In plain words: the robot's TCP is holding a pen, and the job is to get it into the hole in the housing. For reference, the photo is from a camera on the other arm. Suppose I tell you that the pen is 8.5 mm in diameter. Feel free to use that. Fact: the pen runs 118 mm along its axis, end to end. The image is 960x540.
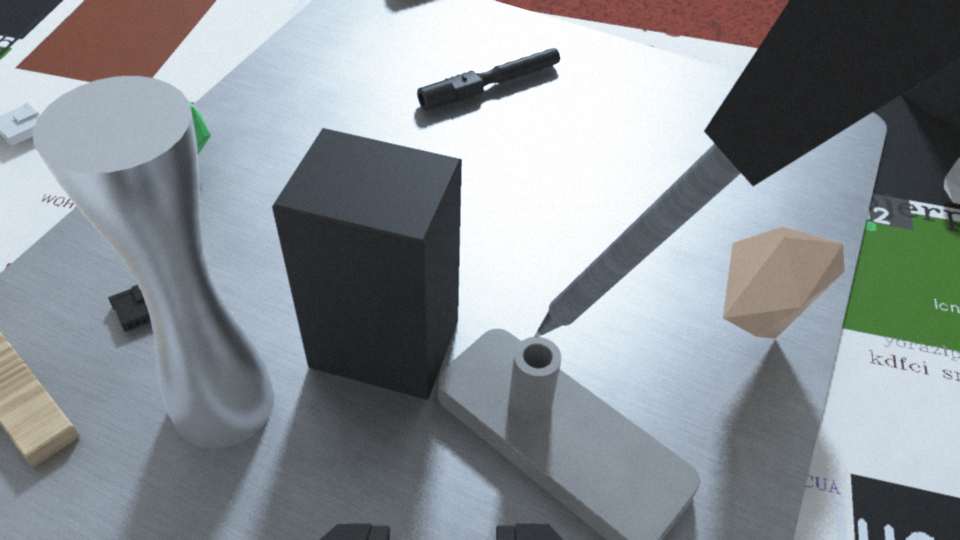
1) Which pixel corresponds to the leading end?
(534, 337)
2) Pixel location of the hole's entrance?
(537, 355)
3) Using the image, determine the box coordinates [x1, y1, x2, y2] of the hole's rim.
[523, 344, 552, 367]
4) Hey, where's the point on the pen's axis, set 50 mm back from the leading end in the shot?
(623, 254)
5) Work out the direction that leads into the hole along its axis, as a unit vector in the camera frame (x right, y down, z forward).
[-0.04, 0.65, 0.76]
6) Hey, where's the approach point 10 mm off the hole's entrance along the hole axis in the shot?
(540, 337)
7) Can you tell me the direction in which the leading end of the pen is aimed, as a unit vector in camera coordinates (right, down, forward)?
[-0.39, 0.48, 0.79]
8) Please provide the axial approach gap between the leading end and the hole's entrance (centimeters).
1.08 cm
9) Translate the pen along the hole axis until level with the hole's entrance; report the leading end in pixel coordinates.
(531, 357)
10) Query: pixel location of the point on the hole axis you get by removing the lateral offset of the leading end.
(541, 335)
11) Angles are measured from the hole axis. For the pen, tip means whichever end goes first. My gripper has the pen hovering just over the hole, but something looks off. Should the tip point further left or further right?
Further right.
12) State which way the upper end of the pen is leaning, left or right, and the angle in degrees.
Right, 22 degrees
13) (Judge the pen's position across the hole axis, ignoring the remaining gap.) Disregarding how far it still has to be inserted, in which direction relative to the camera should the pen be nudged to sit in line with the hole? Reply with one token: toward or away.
away
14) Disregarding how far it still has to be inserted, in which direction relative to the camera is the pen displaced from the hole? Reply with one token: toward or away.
toward
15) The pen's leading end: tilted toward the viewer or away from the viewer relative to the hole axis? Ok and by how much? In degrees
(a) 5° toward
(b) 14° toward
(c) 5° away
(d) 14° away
c
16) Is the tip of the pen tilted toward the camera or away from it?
away
